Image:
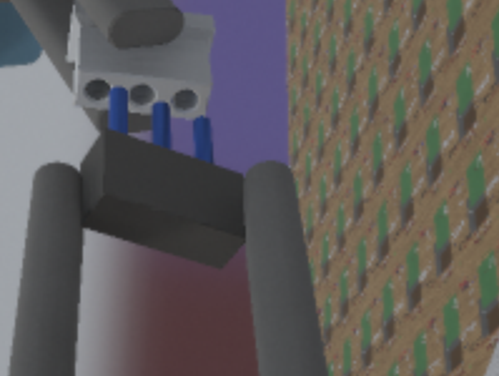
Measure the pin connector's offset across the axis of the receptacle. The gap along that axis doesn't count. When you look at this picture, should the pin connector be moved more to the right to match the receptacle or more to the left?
left
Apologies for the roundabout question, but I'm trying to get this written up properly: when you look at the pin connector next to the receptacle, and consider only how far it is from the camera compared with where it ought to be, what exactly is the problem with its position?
It's too close to the camera
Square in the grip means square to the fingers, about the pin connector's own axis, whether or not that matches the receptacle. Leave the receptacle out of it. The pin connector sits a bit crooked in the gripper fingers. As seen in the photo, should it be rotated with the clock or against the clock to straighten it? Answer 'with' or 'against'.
against
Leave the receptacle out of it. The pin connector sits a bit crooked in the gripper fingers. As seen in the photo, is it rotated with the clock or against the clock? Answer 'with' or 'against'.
with
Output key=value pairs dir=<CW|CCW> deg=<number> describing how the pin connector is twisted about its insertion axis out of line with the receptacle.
dir=CW deg=17
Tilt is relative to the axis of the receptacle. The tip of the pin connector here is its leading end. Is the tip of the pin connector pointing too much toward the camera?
Yes
